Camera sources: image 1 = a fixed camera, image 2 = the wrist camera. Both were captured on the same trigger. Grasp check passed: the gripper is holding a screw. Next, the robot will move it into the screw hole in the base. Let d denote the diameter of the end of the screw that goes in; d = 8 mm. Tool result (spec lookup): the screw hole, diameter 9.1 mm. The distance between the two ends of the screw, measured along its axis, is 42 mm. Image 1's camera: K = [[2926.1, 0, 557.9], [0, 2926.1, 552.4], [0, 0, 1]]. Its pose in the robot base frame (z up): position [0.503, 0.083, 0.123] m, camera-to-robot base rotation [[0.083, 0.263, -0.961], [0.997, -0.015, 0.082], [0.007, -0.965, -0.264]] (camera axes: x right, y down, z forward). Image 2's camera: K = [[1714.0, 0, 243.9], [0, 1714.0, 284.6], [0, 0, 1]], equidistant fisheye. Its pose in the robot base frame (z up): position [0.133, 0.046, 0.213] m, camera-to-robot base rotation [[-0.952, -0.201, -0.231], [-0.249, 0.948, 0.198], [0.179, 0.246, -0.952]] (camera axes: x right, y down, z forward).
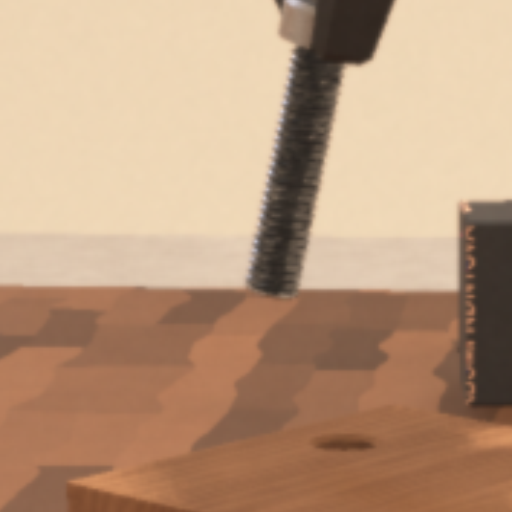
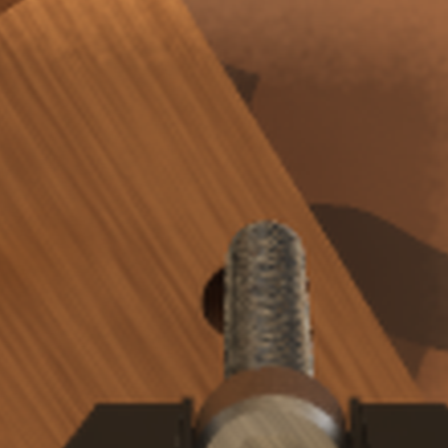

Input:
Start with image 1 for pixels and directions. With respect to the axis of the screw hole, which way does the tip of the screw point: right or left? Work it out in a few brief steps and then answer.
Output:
Tip at (270, 290)
30 mm back along its center line: (313, 86)
If it were straight, that would be at (266, 77)
The difference has a component of 46.3 px right
At about 7.25 px/mm, that's 46.3 / 7.25 = 6.4 mm
Its rear end leans asin(6.4 / 30) = 12° that way, so its tip points left
Answer: Left
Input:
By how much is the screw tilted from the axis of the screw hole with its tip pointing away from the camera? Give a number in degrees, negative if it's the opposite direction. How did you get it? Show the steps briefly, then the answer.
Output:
If it were straight, the screw would be seen about 80° from end-on
It's seen about 73° from end-on
Its rear end leans 80 - 73 = 7° toward the camera, so its tip points away from the camera
Answer: +7
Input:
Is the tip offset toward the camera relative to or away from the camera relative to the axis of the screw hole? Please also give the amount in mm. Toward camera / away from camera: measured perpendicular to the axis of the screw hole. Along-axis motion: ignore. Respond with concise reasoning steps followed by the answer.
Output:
Image 1: tip at (270, 290), screw hole at (345, 442)
Image 2: tip at (265, 255), screw hole at (241, 302)
Let g be the gap along the axis, d the offset away from image 1's camera, and s the offset to the right in image 1
s ≈ -10.4 mm
In image 1 it looks 21.6 mm out along the axis: 0.97 g + 0.23 d = 21.6
In image 2 it looks 4.7 mm across the axis (right is positive): 0.67 d - 0.74 s = 4.7
Solving: g = 23.3 mm, d = -4.5 mm
Answer: Toward, 4.5 mm
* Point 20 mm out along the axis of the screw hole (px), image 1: (343, 306)
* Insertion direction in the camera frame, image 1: [-0.01, 0.96, 0.26]
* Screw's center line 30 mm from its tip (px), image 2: (269, 397)
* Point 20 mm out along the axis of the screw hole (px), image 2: (276, 352)
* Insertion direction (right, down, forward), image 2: [-0.18, -0.25, 0.95]
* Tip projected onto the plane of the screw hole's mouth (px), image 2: (226, 208)
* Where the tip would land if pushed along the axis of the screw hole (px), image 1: (273, 450)
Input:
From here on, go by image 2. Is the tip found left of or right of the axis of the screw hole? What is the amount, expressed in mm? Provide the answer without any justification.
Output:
Left, 1.8 mm
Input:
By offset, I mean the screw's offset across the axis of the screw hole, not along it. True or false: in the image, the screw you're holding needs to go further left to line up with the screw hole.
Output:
False
